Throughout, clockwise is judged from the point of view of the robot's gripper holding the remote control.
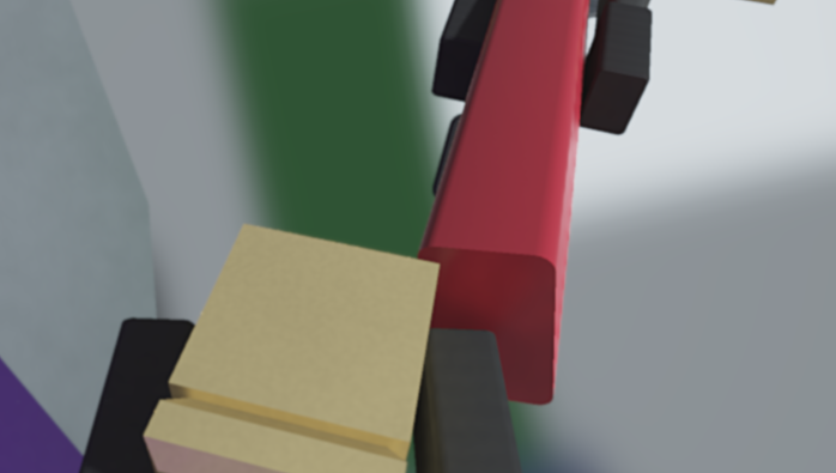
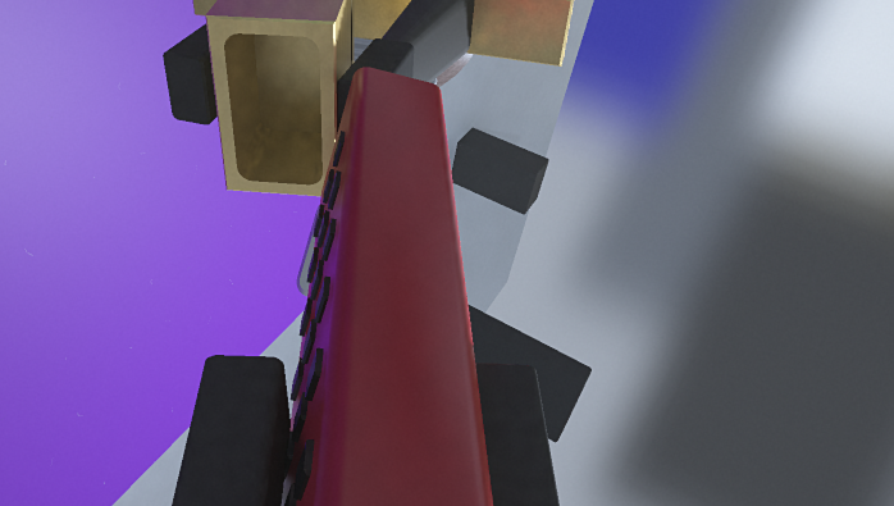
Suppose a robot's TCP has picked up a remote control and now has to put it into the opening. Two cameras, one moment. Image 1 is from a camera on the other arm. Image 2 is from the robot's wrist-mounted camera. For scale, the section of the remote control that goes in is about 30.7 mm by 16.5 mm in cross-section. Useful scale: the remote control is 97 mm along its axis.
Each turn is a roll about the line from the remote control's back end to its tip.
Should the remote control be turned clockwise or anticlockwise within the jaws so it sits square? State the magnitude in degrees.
anticlockwise, 14°

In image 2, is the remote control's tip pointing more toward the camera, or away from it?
away
